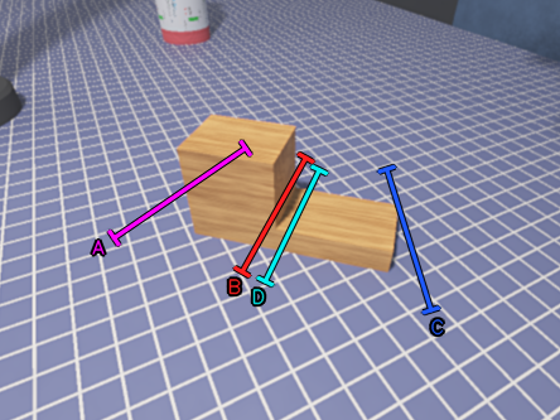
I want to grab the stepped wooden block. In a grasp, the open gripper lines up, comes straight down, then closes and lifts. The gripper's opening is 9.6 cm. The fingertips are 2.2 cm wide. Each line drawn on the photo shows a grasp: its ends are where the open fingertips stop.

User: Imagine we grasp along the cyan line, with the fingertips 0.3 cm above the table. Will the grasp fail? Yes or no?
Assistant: No
